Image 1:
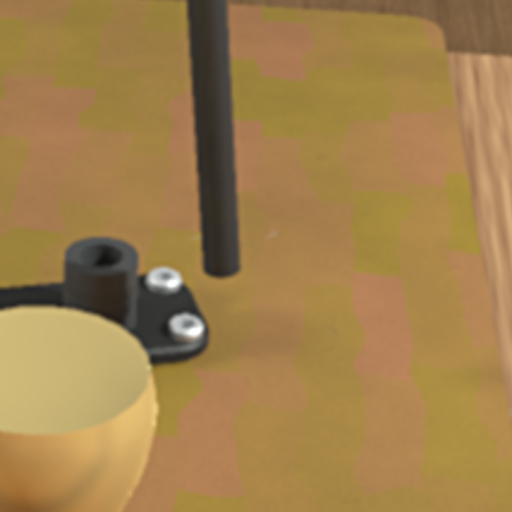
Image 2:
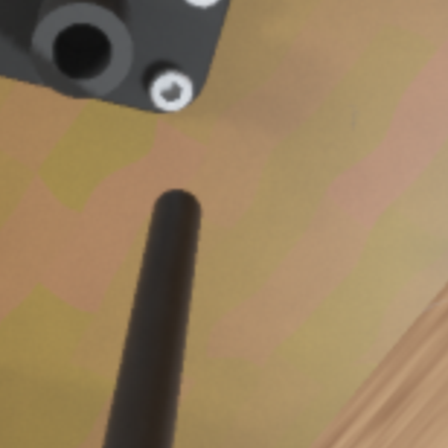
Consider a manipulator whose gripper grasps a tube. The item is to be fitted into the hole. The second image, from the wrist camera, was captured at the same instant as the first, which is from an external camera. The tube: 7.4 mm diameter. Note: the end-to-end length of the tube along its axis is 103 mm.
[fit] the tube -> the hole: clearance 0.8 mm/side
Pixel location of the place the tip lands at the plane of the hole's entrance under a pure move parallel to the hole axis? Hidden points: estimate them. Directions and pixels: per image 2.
(175, 192)

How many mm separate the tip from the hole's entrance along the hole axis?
6 mm

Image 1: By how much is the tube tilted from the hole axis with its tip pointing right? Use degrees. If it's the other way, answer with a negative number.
6

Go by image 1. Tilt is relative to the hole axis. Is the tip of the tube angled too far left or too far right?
Too far right

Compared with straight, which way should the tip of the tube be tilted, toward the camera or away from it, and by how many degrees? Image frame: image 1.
Toward the camera, 3°

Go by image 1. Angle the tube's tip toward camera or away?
toward

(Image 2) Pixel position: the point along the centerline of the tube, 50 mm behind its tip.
(142, 419)

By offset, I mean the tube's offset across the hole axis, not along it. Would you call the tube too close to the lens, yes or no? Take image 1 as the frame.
Yes

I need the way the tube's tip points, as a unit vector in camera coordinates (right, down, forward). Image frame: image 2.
[0.07, -0.35, 0.93]

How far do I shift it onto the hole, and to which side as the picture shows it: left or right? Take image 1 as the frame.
24 mm to the left

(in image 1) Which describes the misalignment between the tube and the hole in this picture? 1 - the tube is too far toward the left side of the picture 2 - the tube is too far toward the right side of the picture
2

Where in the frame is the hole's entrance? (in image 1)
(101, 255)

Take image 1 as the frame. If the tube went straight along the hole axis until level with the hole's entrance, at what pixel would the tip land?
(220, 296)

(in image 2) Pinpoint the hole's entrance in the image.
(82, 51)

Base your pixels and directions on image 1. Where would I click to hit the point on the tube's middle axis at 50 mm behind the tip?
(208, 36)

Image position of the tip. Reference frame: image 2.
(177, 211)

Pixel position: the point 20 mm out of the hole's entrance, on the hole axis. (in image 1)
(104, 167)

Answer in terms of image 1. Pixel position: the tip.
(221, 267)

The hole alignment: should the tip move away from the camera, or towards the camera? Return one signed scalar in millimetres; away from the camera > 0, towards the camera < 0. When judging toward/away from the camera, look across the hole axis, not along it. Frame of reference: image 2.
-23

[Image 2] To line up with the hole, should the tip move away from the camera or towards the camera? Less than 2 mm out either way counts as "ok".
Towards
